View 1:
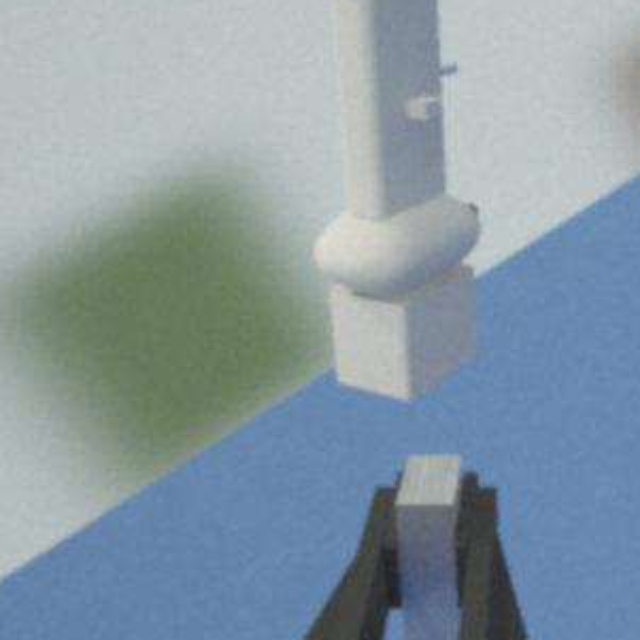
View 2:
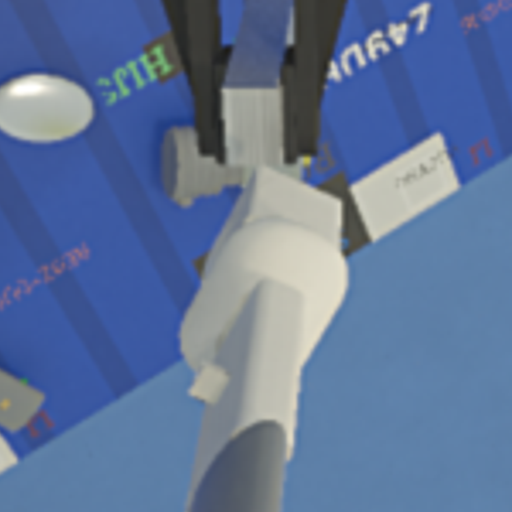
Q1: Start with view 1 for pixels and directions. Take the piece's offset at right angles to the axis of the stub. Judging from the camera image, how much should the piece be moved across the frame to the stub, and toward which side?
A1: 2 mm toward the right

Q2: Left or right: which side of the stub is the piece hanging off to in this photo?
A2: left

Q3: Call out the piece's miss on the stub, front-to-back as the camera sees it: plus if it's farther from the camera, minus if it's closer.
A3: +11 mm

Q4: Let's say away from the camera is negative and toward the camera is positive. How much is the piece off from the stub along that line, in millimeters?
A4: -11 mm

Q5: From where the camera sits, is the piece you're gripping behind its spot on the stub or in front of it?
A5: Behind

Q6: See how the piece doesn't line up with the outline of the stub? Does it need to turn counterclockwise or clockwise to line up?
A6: counterclockwise

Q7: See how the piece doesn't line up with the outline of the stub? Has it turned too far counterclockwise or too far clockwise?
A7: clockwise
